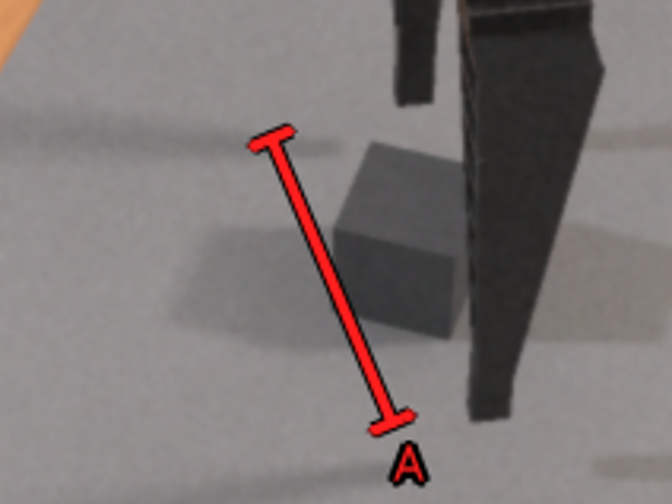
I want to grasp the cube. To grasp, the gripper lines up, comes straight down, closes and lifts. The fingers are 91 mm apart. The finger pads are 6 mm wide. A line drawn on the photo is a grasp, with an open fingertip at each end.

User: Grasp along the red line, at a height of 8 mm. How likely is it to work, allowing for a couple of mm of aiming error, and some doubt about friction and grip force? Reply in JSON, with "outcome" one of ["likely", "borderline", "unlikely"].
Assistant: {"outcome": "unlikely"}
